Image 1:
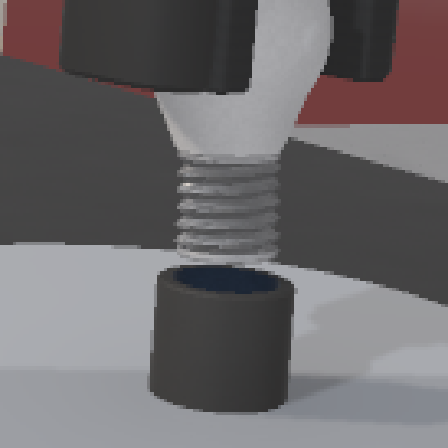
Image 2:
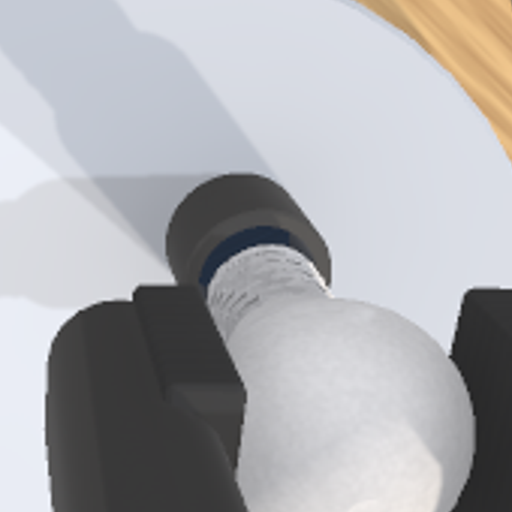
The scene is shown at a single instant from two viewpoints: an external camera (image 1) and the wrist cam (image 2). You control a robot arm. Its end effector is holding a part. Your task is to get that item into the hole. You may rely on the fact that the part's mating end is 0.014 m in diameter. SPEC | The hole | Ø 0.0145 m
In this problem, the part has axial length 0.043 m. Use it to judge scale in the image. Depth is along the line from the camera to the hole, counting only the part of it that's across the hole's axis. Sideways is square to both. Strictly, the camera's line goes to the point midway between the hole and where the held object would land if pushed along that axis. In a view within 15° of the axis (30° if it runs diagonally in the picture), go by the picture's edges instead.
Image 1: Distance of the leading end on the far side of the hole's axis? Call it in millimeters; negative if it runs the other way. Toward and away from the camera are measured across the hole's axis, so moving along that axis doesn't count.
+0.2
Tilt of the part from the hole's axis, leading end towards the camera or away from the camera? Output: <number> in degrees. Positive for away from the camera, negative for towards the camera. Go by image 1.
-1.9
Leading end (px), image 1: (226, 255)
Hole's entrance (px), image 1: (226, 279)
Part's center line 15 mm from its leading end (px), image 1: (229, 141)
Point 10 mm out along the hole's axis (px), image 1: (231, 204)
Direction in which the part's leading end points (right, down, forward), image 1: [-0.02, 1.00, -0.01]
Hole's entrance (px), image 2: (257, 282)
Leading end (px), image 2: (262, 294)
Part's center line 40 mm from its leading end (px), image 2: (355, 493)
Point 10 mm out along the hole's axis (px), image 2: (275, 315)
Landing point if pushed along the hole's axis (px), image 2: (256, 284)
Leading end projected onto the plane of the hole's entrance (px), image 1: (225, 279)
